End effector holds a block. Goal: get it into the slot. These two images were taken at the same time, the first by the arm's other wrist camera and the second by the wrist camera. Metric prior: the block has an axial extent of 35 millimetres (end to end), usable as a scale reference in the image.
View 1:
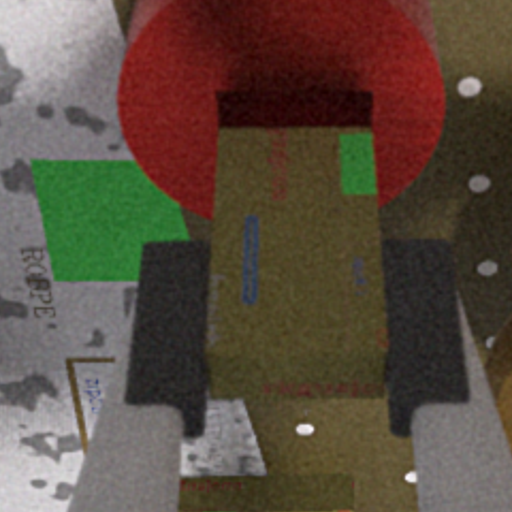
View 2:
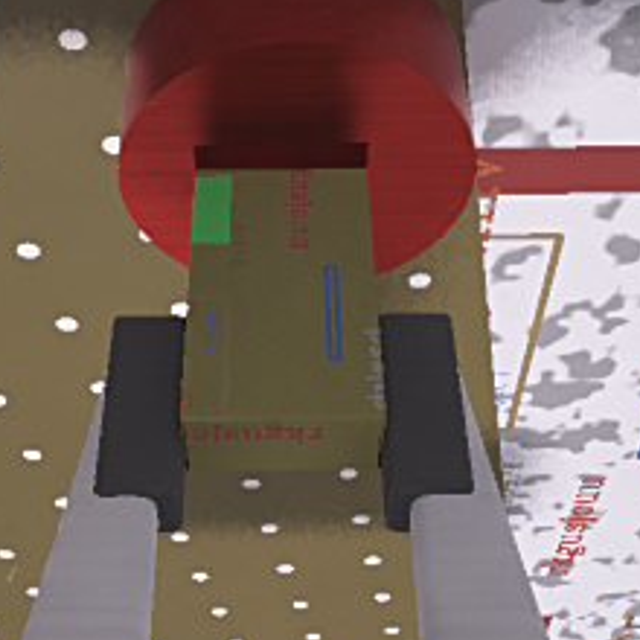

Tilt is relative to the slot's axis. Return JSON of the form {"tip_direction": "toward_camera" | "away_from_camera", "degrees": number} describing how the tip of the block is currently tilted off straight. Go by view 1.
{"tip_direction": "toward_camera", "degrees": 5}
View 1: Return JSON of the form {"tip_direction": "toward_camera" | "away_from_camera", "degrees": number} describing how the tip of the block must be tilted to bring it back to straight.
{"tip_direction": "away_from_camera", "degrees": 5}
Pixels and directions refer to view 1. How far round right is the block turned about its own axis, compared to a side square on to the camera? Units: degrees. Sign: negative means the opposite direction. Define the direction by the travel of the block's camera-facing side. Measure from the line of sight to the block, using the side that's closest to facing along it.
0
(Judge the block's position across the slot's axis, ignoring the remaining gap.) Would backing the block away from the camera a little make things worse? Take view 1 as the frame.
Yes
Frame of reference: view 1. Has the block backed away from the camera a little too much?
Yes
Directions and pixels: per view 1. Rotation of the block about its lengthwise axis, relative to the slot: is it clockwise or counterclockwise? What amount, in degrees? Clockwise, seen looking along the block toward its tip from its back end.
0°
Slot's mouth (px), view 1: [294, 121]
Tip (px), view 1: [295, 151]
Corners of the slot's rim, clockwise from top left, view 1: [215, 90], [373, 90], [370, 150], [219, 150]
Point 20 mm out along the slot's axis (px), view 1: [293, 223]
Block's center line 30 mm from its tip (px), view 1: [296, 338]
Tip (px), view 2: [281, 195]
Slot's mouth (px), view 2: [281, 173]
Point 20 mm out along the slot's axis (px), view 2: [284, 307]
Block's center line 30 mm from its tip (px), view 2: [282, 401]
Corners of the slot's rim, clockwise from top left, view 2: [192, 146], [368, 142], [364, 199], [197, 202]
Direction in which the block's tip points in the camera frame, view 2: [0.01, -0.72, 0.70]
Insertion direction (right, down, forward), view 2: [-0.01, -0.77, 0.63]
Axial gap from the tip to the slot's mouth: 4.7 mm
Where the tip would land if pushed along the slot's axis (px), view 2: [280, 166]
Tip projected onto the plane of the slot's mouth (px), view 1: [295, 129]
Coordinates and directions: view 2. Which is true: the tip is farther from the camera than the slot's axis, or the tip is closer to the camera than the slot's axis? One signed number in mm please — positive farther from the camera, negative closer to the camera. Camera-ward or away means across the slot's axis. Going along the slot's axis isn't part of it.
-1.3
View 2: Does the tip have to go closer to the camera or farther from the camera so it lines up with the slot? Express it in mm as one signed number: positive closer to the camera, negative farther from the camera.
-1.3
